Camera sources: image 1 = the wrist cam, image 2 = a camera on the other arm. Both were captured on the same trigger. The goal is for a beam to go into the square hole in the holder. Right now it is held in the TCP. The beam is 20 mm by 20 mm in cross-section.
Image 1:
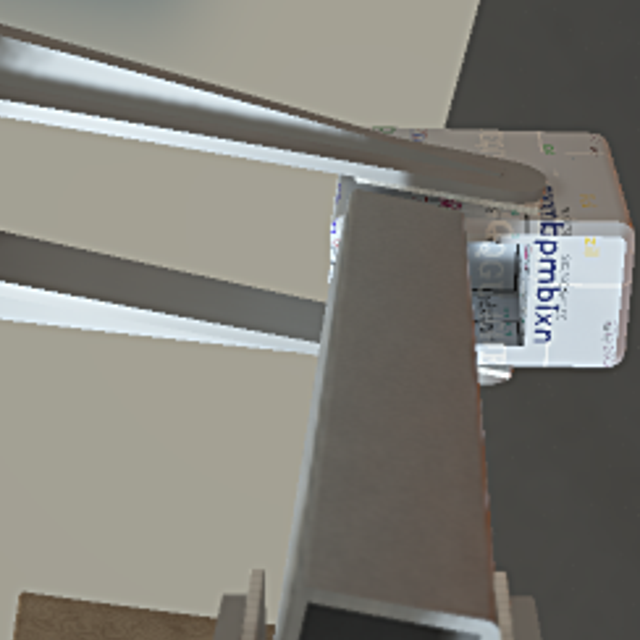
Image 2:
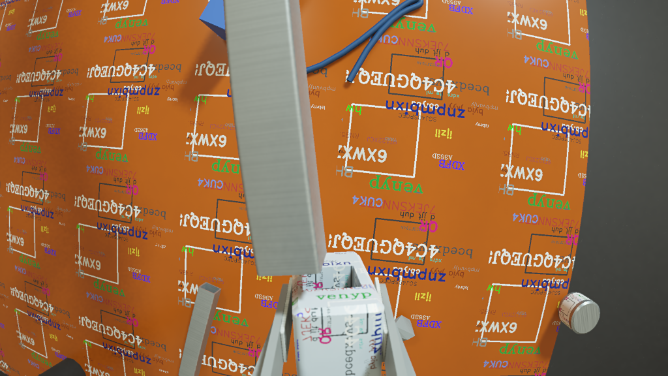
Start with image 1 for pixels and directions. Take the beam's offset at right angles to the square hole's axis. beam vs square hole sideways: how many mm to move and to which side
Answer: 13 mm, right
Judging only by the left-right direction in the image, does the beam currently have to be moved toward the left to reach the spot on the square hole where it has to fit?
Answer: No
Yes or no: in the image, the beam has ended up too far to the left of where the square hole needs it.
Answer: Yes
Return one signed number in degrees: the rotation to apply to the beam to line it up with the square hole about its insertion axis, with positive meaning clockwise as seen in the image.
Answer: -11
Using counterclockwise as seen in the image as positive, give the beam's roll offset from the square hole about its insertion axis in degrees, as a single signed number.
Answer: -11
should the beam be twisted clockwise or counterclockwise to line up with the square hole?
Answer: counterclockwise
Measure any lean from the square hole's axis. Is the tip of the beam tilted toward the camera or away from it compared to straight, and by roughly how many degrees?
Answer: Away from the camera, 5°
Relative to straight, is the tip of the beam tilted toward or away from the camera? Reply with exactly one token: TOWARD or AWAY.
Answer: AWAY
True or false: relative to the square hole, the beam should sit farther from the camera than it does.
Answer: True
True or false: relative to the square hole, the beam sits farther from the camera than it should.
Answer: False
